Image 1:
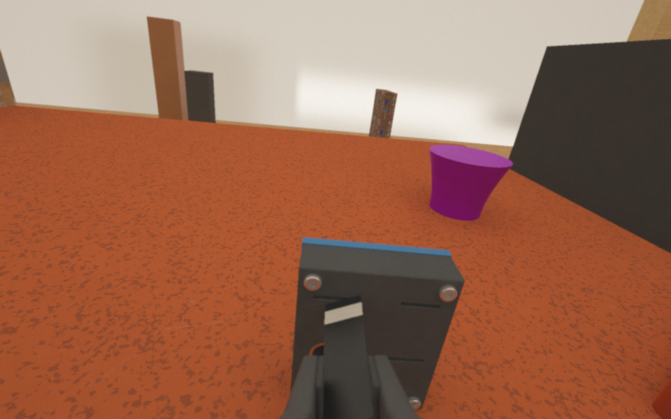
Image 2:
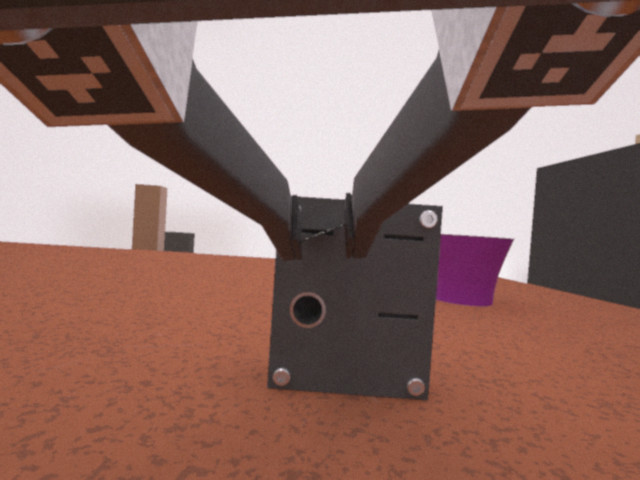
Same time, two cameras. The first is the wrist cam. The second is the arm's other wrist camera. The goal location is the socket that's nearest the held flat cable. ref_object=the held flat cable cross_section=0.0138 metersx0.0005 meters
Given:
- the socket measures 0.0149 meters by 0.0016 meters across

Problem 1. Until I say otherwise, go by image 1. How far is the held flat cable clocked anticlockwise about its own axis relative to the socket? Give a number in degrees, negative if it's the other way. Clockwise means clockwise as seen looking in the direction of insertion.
+25

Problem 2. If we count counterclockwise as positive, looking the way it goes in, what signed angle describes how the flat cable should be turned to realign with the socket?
-25°

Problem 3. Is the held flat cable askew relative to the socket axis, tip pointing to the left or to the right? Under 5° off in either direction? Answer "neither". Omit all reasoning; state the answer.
neither

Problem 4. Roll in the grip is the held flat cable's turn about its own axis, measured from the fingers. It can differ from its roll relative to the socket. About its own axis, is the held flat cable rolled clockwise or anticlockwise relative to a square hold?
anticlockwise

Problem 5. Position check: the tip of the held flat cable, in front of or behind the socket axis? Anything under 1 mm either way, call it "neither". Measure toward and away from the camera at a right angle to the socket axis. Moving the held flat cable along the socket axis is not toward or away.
neither
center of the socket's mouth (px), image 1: (332, 298)
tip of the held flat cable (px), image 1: (342, 300)
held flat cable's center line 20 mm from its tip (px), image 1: (344, 343)
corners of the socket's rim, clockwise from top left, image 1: (313, 295), (352, 298), (352, 302), (312, 298)
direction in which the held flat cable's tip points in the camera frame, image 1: [-0.01, -0.41, 0.91]
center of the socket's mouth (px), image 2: (313, 231)
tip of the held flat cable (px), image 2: (323, 232)
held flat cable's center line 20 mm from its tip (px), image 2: (323, 233)
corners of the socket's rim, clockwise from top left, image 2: (293, 228), (333, 231), (332, 235), (292, 232)
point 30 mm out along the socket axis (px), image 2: (309, 232)
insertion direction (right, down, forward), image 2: [0.02, -0.03, 1.00]
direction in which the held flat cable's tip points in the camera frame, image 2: [0.02, -0.03, 1.00]
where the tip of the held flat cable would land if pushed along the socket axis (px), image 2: (323, 232)
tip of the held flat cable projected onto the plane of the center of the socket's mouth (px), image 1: (342, 299)

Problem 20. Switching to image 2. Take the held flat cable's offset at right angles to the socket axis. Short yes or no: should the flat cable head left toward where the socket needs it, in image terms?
Yes

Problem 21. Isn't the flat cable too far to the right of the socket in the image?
Yes
